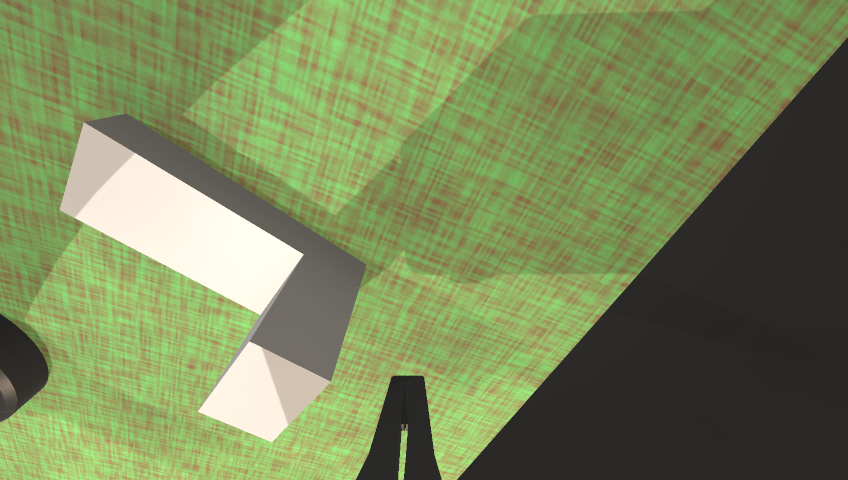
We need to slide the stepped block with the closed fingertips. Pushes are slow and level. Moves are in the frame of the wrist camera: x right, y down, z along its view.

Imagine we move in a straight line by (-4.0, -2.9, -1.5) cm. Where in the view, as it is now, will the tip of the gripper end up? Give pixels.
(289, 311)

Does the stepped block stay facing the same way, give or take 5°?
No
